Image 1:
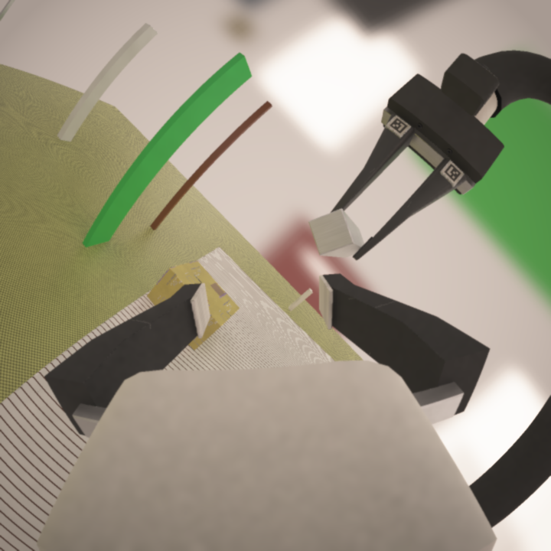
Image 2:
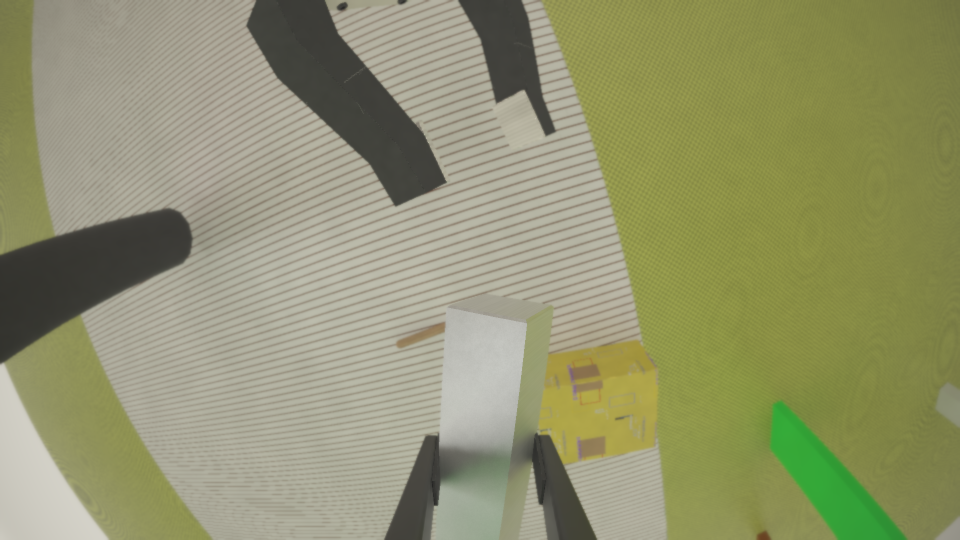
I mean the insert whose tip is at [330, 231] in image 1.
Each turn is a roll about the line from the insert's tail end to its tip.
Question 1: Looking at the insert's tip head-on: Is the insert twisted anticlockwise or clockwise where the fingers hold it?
clockwise
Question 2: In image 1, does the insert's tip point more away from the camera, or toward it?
toward
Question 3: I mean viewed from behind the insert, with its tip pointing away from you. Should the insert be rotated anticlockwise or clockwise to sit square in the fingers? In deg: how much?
clockwise, 27°
